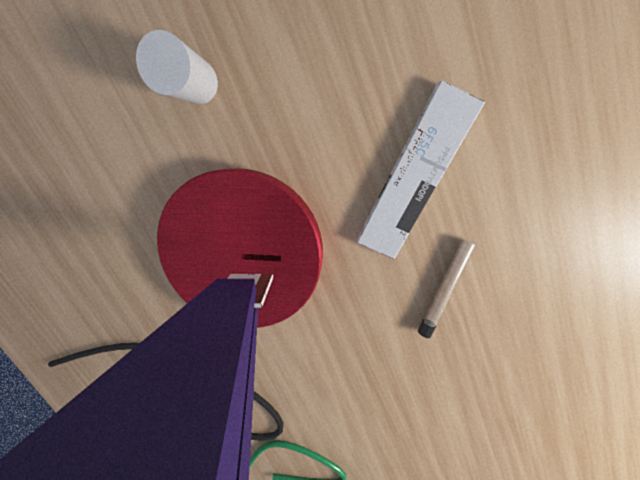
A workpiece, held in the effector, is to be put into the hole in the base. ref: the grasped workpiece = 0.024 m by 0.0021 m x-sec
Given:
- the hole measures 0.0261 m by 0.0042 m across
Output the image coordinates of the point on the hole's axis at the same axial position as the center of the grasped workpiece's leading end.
[249, 271]
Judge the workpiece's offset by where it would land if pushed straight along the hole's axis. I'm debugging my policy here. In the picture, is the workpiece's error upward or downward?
Downward
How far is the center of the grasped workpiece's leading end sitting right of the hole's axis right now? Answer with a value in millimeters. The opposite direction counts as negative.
1
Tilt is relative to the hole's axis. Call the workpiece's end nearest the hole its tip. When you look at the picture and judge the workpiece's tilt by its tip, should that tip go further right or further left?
The tip should go further right.
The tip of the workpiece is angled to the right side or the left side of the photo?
It is angled to the left side.
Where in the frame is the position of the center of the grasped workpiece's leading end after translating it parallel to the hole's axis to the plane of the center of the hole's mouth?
[263, 261]
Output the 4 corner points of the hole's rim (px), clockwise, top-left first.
[241, 253], [280, 255], [280, 261], [241, 259]
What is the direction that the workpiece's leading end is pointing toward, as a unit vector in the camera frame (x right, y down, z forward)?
[0.00, -0.30, 0.95]
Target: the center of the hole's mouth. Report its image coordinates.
[261, 257]
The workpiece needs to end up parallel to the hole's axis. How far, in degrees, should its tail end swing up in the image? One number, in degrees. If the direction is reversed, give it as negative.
0
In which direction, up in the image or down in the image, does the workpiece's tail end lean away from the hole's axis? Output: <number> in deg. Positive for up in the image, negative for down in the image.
0
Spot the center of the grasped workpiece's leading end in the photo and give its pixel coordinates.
[251, 275]
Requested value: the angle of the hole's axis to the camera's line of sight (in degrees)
27 degrees
